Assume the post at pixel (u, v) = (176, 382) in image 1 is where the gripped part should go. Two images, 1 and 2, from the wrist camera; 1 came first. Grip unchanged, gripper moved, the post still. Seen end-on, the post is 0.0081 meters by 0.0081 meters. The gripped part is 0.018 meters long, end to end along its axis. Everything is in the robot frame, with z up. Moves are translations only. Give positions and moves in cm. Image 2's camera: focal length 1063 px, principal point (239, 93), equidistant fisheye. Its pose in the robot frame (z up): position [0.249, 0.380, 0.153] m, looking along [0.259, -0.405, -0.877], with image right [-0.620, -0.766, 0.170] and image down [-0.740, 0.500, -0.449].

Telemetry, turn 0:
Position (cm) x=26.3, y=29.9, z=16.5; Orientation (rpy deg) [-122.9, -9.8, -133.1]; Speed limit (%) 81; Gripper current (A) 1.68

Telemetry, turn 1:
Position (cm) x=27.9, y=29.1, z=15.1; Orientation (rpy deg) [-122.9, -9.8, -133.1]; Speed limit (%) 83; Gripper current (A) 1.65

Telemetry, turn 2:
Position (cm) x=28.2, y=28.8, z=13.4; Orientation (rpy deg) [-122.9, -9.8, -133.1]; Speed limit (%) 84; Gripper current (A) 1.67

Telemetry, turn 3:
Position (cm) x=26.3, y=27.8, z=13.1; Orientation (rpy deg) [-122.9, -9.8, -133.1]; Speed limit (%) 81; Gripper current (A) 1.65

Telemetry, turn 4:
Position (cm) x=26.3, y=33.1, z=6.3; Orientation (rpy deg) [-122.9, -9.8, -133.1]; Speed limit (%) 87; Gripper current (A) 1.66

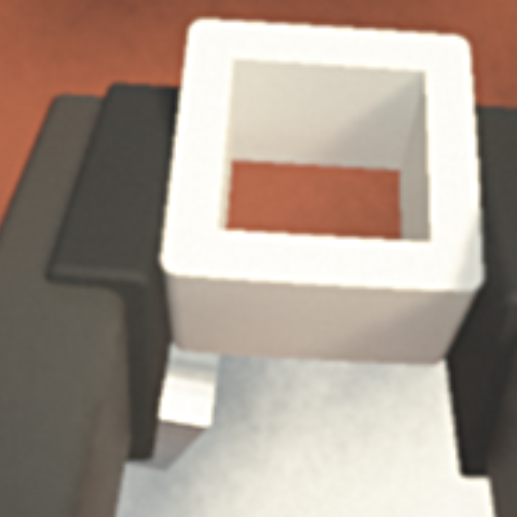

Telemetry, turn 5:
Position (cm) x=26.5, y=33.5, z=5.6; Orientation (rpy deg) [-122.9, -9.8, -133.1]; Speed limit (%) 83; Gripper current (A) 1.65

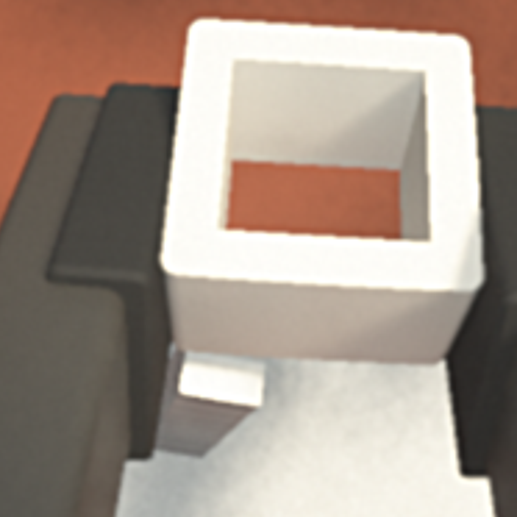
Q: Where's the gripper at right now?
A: x=26.5, y=33.5, z=5.6
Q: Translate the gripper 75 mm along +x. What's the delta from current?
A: x=7.5, y=0.0, z=0.0
